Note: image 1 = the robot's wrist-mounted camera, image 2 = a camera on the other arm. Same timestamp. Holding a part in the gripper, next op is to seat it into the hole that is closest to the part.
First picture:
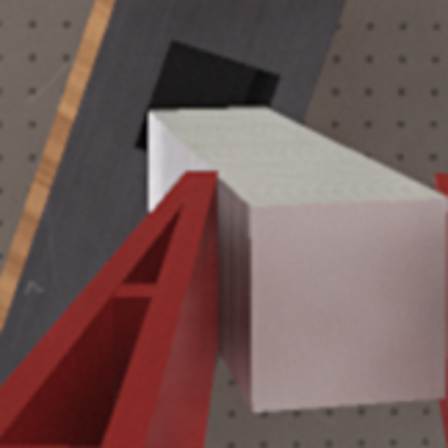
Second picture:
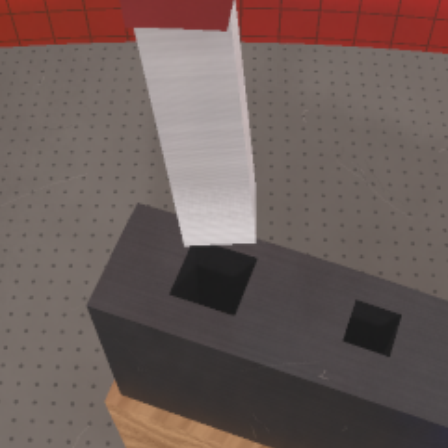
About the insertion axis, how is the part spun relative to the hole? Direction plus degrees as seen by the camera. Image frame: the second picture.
CCW 19°

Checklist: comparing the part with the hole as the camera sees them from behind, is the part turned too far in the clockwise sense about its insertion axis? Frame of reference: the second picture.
No

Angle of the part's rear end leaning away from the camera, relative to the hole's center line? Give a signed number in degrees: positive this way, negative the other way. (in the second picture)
7

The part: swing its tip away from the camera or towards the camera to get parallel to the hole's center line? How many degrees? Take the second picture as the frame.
Away, 7°

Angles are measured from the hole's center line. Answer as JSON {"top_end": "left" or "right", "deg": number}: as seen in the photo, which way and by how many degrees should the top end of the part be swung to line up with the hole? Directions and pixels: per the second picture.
{"top_end": "right", "deg": 5}
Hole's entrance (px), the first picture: [207, 111]
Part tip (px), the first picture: [208, 168]
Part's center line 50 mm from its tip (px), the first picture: [284, 239]
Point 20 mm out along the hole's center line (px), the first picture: [210, 139]
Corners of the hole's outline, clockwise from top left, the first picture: [171, 39], [281, 75], [243, 183], [133, 147]
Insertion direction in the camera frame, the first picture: [-0.07, -0.09, 0.99]
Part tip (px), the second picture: [220, 217]
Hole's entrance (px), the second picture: [213, 276]
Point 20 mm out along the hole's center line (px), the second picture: [212, 234]
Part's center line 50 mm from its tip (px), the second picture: [190, 34]
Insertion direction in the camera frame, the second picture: [0.03, 0.39, 0.92]
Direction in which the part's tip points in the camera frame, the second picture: [0.12, 0.50, 0.86]
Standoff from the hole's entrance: 28 mm
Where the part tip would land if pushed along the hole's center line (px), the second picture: [222, 278]
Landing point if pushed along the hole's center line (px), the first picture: [204, 125]
